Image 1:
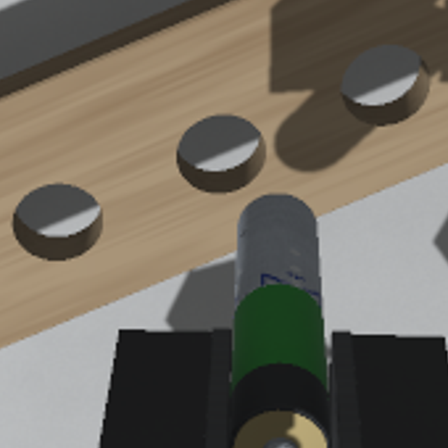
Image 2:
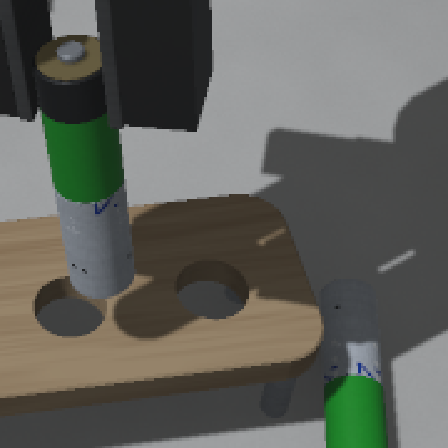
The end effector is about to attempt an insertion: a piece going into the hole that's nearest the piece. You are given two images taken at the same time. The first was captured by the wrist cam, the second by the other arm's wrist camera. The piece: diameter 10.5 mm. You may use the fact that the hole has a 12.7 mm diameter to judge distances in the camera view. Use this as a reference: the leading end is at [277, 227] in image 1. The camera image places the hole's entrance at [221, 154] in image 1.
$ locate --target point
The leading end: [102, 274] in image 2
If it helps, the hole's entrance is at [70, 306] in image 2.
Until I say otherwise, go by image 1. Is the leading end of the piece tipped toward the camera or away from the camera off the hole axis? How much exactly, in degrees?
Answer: Away, 4°

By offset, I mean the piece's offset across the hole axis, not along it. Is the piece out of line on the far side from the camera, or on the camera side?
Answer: On the far side from the camera, 3.9 mm.

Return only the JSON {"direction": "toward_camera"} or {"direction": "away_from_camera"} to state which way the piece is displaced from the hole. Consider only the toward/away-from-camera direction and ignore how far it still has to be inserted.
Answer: {"direction": "away_from_camera"}

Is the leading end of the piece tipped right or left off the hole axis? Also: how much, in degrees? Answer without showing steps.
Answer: Right, 7°

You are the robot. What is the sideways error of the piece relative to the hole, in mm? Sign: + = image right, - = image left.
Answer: +5.3 mm

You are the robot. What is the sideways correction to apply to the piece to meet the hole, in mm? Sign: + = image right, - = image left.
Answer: -5.3 mm
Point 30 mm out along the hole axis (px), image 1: [245, 280]
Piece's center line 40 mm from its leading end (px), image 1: [279, 425]
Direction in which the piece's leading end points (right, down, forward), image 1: [0.00, -0.32, 0.95]
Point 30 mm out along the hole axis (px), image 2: [70, 192]
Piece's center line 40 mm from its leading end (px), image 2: [74, 79]
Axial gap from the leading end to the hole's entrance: 14.7 mm
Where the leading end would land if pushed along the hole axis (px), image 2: [100, 326]
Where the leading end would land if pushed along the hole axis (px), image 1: [263, 169]
